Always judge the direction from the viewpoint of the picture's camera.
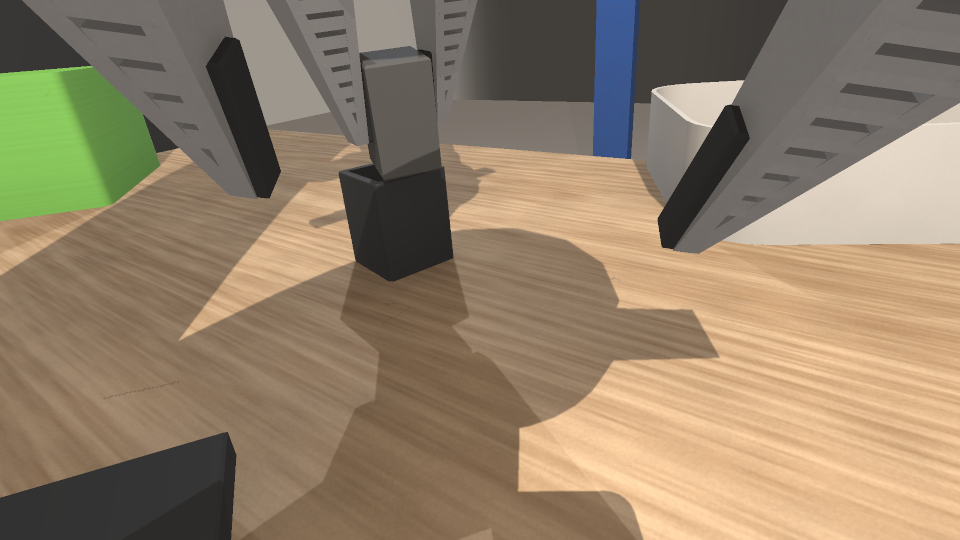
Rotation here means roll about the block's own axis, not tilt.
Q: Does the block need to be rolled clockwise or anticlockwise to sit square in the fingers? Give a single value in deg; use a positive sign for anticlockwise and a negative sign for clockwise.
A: 17
